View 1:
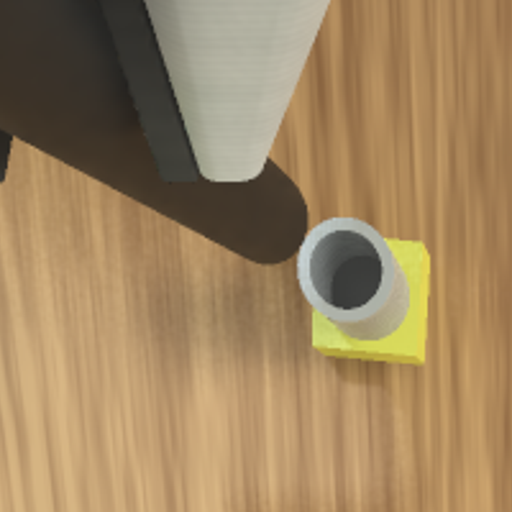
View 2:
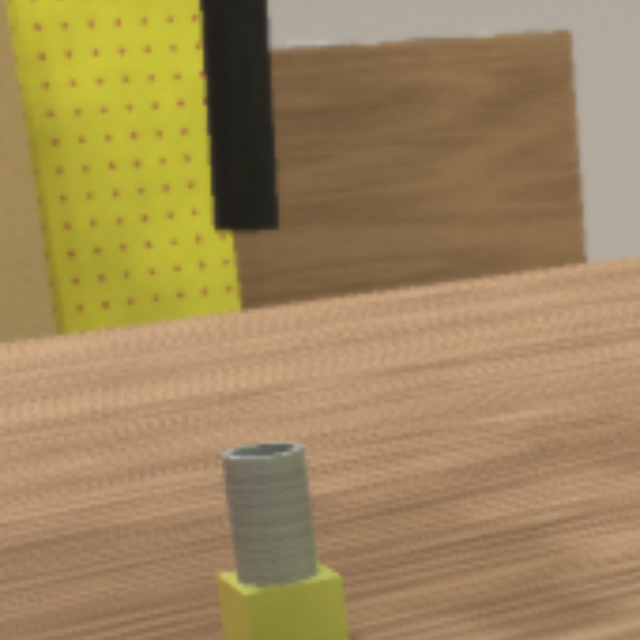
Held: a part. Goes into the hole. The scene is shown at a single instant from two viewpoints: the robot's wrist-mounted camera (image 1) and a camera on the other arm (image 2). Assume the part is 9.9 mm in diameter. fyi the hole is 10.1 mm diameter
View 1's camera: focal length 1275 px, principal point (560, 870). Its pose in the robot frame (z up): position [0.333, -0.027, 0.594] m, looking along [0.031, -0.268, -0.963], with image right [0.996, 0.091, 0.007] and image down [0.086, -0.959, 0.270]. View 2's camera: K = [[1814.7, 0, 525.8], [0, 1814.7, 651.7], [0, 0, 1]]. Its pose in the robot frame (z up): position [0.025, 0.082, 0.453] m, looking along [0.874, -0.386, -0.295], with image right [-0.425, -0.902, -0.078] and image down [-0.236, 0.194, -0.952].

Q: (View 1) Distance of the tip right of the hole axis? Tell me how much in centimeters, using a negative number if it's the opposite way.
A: -0.38
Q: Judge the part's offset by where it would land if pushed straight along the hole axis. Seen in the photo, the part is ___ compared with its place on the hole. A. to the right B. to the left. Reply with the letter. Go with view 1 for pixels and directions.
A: B
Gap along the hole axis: 3.42 cm
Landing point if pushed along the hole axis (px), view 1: (318, 272)
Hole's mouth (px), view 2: (262, 450)
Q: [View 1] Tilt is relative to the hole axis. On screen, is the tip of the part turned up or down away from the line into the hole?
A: up
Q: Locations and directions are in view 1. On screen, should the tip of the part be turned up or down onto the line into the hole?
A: down
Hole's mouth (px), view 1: (345, 269)
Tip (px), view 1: (264, 216)
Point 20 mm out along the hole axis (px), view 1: (320, 240)
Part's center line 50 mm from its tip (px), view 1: (145, 128)
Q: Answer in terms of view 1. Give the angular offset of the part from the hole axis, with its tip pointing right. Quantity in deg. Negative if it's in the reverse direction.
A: -2
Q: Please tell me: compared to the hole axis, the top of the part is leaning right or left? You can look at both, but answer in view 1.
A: Right
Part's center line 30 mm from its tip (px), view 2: (234, 22)
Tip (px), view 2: (246, 230)
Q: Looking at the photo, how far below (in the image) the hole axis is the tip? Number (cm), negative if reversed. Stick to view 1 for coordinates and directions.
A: 0.03
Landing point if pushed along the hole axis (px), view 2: (273, 452)
